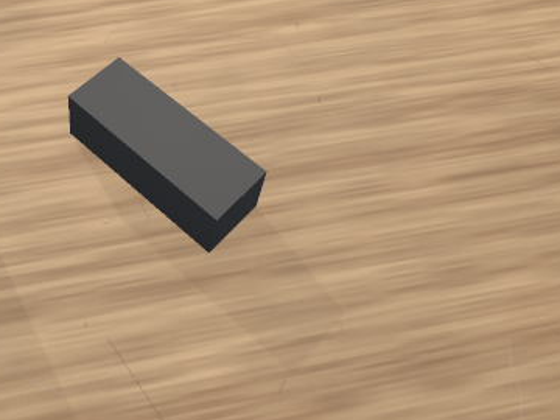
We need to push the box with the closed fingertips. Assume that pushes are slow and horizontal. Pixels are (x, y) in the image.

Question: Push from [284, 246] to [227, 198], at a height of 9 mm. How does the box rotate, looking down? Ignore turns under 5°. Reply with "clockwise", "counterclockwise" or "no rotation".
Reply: no rotation
